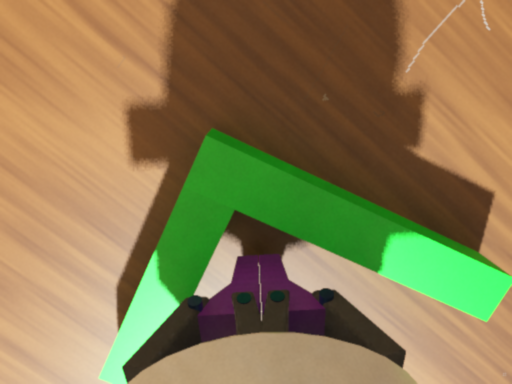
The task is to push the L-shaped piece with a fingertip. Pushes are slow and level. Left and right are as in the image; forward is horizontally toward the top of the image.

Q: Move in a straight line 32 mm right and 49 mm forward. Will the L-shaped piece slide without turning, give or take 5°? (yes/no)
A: yes

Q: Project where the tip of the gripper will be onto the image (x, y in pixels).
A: (352, 144)

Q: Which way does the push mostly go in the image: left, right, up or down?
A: up
